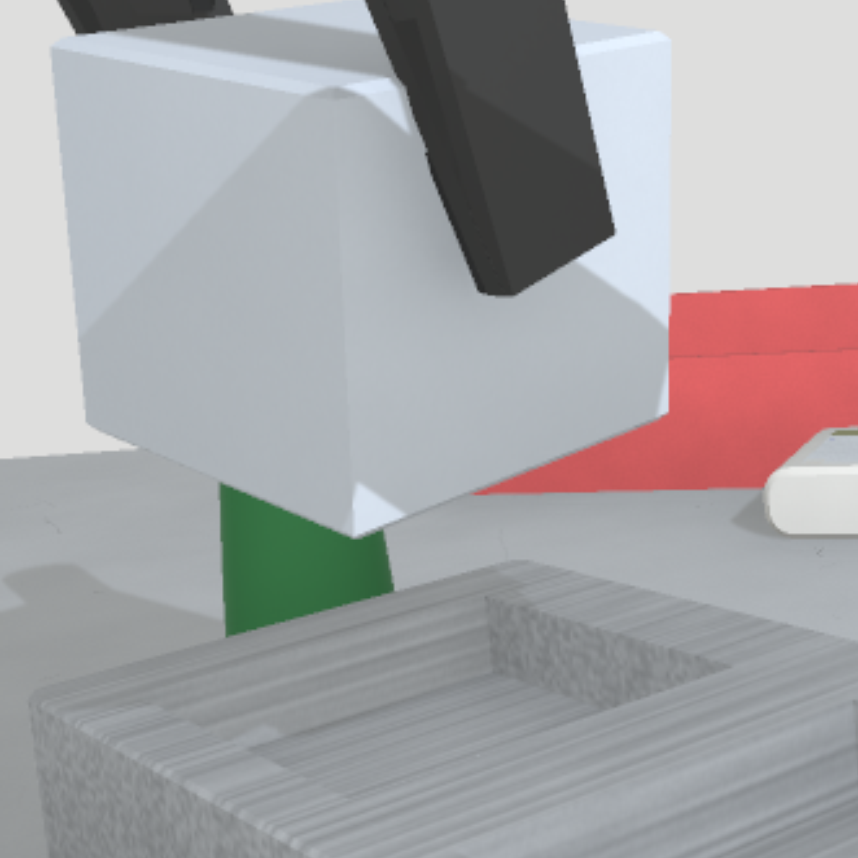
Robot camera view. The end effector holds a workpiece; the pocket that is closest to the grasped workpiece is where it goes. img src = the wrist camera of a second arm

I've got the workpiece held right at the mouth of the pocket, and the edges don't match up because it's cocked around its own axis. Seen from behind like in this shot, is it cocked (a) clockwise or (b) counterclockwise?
b
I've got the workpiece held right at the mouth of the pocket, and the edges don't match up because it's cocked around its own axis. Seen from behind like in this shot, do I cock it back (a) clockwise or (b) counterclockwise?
a
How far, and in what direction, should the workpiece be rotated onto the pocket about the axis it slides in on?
9.0 degrees clockwise
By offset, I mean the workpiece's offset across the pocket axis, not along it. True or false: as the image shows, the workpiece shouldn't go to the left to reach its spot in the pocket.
True
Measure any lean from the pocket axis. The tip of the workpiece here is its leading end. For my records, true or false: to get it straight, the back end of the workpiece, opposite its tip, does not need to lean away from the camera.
False
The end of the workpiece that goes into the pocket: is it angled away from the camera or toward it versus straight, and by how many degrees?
Away from the camera, 11.0°
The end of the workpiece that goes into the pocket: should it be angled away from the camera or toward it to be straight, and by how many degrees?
Toward the camera, 11.0°
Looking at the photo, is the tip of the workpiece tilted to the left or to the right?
To the left.
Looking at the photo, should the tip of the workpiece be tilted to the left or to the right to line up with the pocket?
To the right.
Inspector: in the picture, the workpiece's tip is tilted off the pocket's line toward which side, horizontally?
Left
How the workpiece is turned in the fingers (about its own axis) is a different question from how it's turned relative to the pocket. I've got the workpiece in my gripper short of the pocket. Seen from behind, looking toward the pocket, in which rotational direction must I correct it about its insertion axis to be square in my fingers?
Clockwise
